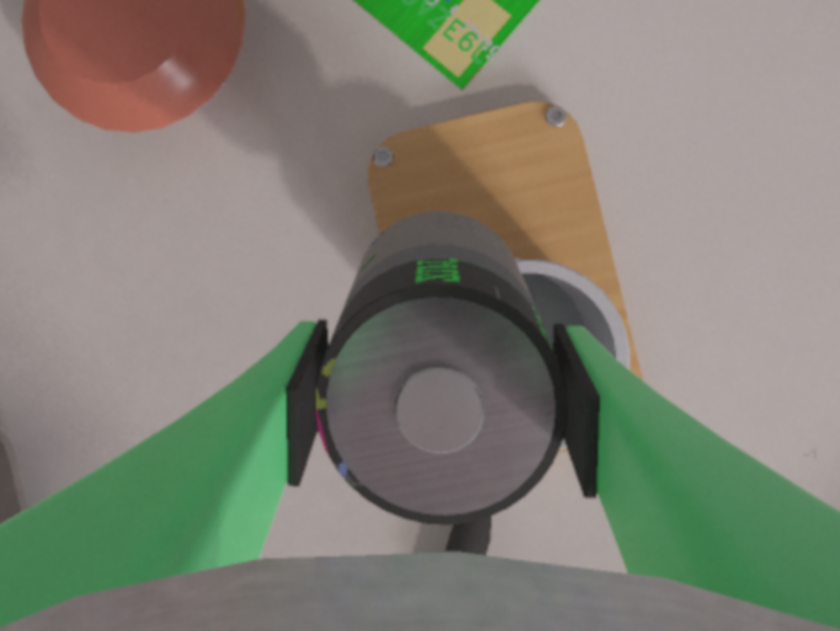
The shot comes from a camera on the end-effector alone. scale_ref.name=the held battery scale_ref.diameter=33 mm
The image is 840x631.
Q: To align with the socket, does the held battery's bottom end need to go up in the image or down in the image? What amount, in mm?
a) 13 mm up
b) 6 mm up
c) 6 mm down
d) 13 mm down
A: d

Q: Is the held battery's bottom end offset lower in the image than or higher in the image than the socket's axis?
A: higher

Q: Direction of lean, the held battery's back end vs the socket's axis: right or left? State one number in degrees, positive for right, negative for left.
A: 0

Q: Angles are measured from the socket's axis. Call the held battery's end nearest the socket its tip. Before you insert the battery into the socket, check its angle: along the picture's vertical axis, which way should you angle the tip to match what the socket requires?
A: Down

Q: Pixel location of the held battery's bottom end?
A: (438, 293)

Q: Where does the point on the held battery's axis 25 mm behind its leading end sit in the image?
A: (438, 329)

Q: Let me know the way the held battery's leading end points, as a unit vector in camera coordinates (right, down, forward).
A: [0.11, -0.14, 0.98]

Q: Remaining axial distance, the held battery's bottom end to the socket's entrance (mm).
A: Can't tell exactly when looking along the axis: roughly 0 to 10 mm. A look from the side would help.

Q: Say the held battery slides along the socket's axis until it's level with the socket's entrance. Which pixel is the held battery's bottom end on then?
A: (438, 292)

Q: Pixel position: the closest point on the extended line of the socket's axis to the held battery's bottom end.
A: (533, 359)

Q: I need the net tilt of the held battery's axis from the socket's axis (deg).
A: 12
